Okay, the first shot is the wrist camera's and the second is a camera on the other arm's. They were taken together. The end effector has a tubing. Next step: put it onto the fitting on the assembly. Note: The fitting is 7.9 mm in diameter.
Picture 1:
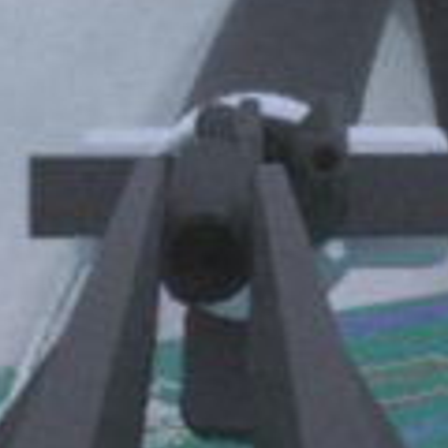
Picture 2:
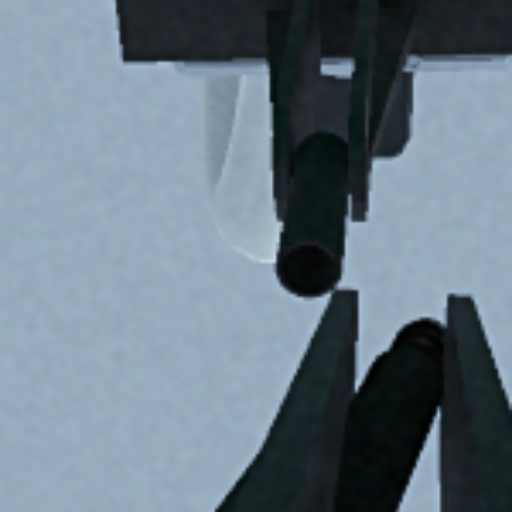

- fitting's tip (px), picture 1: (323, 160)
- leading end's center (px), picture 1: (209, 173)
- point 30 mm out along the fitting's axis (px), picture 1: (389, 181)
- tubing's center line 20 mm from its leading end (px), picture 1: (208, 208)
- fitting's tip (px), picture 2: (427, 338)
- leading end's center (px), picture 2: (308, 269)
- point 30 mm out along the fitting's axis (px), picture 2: (464, 260)
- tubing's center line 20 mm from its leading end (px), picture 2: (316, 213)
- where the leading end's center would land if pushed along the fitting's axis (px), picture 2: (268, 320)
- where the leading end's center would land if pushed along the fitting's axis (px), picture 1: (182, 160)
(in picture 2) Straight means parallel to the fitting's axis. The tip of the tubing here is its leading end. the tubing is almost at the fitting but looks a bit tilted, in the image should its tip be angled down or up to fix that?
its tip should be angled up.
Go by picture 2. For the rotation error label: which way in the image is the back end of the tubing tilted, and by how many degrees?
Left, 12°
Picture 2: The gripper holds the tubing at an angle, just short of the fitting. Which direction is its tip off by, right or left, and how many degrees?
Right, 12 degrees
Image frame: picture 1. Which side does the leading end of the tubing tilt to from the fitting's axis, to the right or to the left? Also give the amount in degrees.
12 deg right
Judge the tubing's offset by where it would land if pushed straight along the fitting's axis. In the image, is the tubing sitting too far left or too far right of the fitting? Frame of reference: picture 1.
Left
